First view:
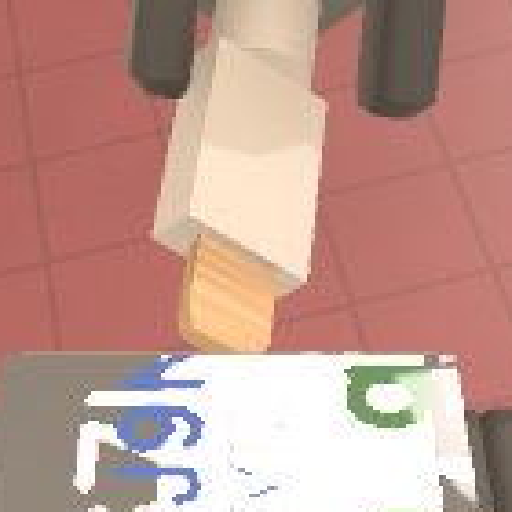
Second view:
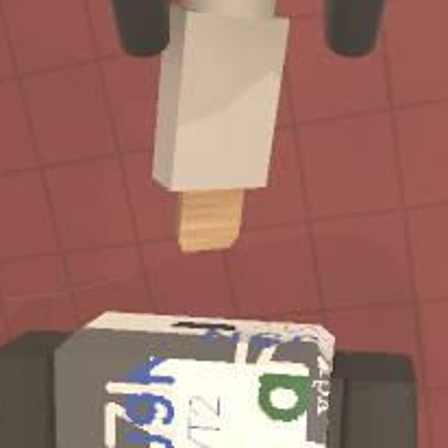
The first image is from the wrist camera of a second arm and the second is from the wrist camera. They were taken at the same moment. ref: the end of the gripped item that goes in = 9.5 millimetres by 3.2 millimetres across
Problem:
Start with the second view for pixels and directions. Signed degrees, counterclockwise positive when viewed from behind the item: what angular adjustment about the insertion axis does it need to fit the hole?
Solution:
-40

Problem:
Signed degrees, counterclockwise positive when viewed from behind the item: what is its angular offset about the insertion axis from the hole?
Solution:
+40

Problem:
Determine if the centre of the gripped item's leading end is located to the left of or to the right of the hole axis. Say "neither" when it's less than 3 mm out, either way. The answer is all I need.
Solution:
neither

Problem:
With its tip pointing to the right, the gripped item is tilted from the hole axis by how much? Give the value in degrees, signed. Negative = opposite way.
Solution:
-5

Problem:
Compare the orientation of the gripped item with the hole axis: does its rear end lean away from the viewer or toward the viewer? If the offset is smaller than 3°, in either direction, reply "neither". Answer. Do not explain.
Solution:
Toward

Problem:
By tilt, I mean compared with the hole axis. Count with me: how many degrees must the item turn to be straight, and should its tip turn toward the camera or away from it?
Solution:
14 degrees, toward the camera.

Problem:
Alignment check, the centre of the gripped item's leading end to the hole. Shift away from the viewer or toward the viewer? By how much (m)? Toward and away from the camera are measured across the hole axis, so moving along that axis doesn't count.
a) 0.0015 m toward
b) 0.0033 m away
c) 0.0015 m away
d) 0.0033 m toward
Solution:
d

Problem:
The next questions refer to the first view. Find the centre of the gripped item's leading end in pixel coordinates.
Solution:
x=216, y=348

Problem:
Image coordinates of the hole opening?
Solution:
x=228, y=420

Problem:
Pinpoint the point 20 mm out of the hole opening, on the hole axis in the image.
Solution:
x=228, y=252

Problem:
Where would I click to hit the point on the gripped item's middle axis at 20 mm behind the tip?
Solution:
x=243, y=170

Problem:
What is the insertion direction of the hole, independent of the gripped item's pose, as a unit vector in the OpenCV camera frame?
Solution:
[0.00, 0.53, -0.85]

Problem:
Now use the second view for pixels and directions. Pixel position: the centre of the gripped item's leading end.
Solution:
x=202, y=246

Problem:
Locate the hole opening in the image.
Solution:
x=204, y=325

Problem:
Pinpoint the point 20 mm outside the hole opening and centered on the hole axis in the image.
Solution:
x=207, y=183

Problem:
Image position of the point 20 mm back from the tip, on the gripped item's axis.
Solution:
x=218, y=105

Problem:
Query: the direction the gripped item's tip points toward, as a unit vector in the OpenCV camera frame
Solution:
[-0.13, 0.88, 0.46]

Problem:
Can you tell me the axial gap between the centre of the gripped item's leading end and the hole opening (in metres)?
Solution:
0.0109

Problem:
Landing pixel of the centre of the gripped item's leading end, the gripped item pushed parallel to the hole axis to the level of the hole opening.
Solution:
x=201, y=320

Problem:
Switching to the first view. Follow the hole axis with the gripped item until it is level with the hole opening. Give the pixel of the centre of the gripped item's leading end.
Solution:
x=215, y=445

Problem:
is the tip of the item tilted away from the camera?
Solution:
yes

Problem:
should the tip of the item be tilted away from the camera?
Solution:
no

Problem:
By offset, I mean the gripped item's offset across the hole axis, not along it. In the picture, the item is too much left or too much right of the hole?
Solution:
Too much left

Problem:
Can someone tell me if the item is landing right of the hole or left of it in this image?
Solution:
It's landing left of it.

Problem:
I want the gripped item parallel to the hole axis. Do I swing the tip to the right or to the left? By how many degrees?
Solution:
7° right

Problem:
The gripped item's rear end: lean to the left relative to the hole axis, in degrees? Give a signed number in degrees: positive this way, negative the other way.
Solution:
-7
